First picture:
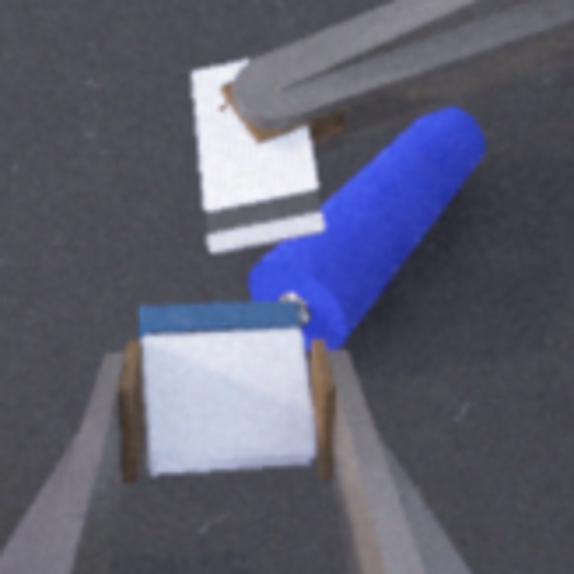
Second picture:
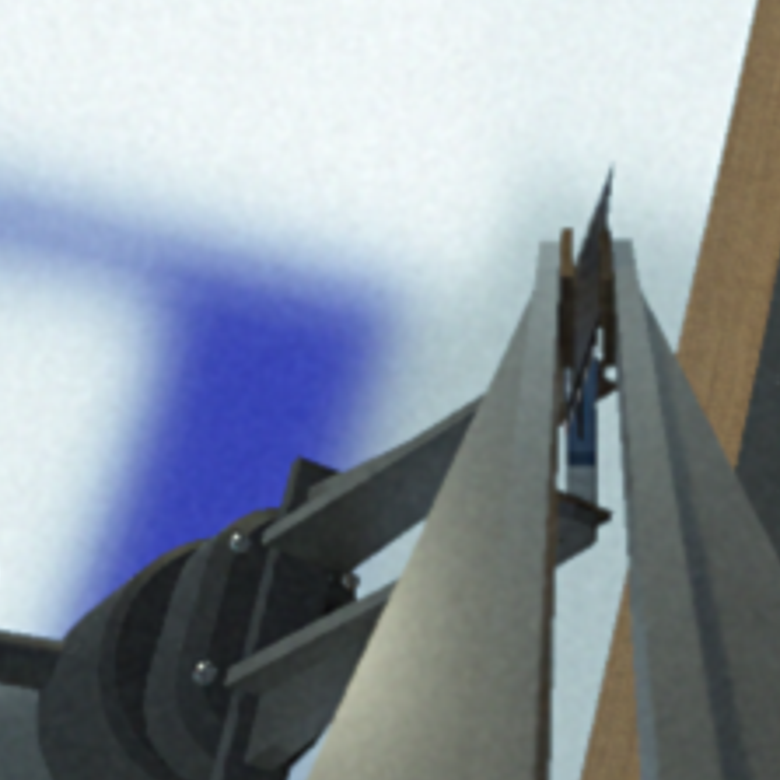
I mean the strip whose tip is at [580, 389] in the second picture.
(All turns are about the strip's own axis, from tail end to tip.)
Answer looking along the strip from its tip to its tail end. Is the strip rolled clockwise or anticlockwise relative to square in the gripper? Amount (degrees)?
anticlockwise, 16°
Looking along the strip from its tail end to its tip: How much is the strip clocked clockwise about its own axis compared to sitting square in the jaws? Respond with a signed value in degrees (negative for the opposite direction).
16
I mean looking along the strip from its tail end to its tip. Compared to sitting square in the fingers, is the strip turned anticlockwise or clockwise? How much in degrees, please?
clockwise, 16°
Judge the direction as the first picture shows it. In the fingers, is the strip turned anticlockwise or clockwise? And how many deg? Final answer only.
anticlockwise, 16°
